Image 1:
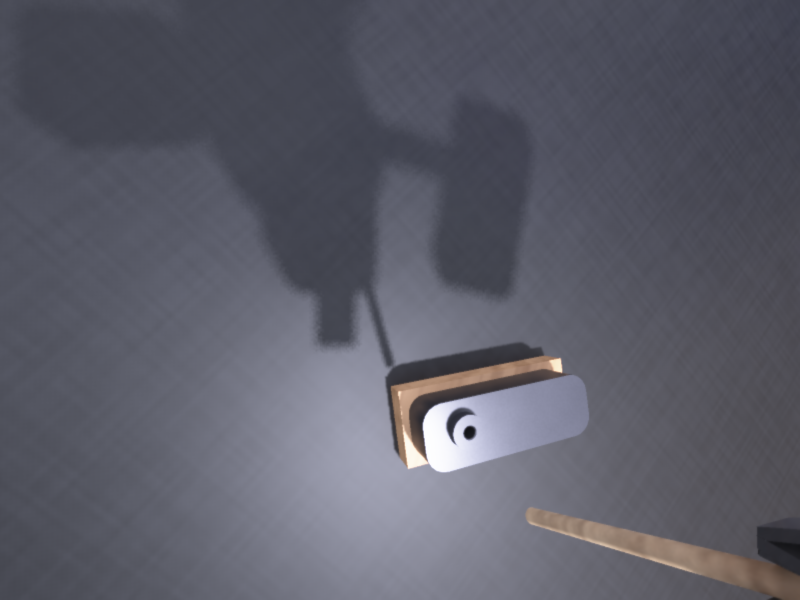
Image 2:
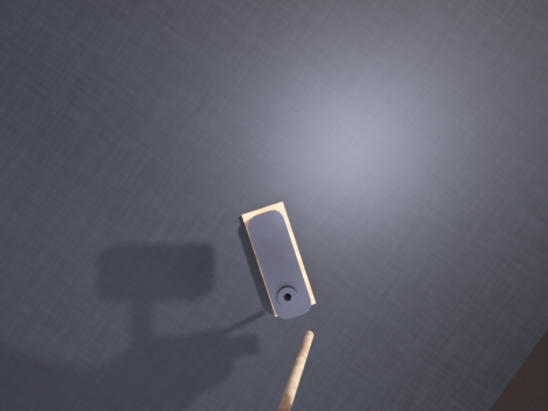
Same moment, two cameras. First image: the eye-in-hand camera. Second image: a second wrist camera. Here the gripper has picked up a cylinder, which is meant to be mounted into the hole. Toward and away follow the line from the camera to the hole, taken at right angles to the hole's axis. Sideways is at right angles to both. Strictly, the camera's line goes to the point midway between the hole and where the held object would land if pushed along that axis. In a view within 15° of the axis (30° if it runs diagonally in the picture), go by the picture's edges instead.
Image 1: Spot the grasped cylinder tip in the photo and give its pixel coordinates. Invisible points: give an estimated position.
[531, 515]
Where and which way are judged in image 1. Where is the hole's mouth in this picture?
[469, 432]
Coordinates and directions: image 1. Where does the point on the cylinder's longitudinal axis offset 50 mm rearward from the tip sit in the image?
[724, 567]
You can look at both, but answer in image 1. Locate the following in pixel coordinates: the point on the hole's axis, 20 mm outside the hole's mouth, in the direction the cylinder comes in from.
[497, 451]
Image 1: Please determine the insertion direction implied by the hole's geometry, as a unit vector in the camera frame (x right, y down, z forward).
[-0.29, 0.02, 0.96]
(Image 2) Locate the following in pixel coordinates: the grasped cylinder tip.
[309, 334]
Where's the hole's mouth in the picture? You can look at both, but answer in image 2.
[287, 297]
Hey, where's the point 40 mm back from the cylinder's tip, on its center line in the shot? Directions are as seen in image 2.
[290, 390]
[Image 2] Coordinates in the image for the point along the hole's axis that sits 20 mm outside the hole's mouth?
[289, 309]
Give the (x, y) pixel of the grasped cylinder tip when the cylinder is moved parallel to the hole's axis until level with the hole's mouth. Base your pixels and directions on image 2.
[300, 301]
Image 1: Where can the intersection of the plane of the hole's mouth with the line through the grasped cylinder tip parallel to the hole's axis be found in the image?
[459, 456]
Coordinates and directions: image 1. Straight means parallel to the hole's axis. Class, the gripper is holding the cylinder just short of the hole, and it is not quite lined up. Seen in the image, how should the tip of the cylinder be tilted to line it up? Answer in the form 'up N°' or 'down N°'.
up 15.2°
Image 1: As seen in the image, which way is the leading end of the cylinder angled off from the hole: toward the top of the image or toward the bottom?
bottom
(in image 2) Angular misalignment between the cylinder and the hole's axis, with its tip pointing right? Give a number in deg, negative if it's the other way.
18.5
